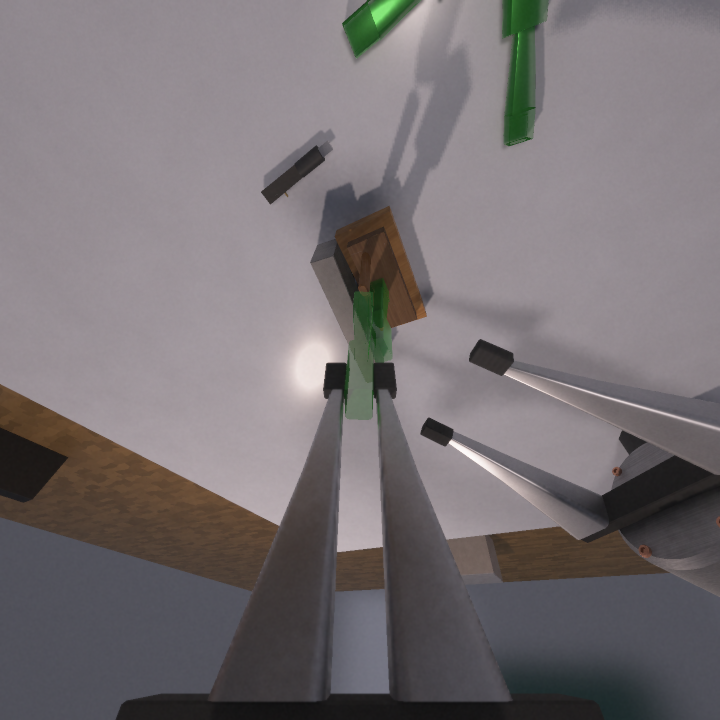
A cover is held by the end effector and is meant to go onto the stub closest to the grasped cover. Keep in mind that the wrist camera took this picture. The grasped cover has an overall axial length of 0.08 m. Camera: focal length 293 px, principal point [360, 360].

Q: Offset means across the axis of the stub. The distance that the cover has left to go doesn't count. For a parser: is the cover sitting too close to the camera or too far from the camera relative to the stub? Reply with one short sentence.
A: It is too far from the camera.
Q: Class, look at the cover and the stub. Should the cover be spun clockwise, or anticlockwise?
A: anticlockwise
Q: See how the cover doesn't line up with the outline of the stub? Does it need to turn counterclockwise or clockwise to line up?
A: counterclockwise
